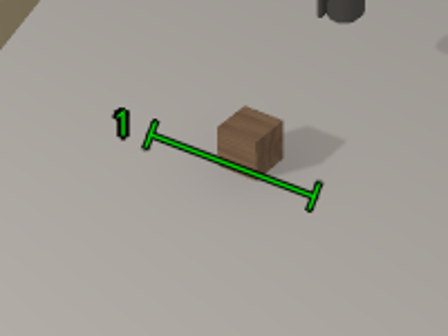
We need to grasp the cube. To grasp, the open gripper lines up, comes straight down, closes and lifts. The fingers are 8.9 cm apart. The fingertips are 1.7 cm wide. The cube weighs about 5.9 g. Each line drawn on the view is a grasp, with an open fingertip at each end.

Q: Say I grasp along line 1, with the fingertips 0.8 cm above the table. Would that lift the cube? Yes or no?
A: Yes
